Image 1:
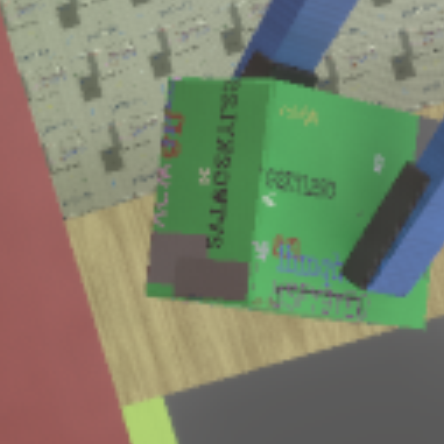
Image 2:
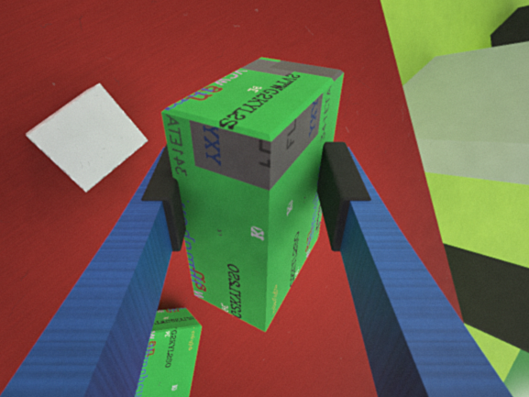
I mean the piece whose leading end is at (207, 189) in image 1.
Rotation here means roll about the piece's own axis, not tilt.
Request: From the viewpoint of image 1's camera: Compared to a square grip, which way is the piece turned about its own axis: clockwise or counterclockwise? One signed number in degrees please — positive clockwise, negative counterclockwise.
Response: -29.0
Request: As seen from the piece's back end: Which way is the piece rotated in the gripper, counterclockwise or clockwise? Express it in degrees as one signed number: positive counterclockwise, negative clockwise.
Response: -29.0
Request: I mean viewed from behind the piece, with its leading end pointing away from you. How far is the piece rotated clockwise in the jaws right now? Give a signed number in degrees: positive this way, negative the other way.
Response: 29.0
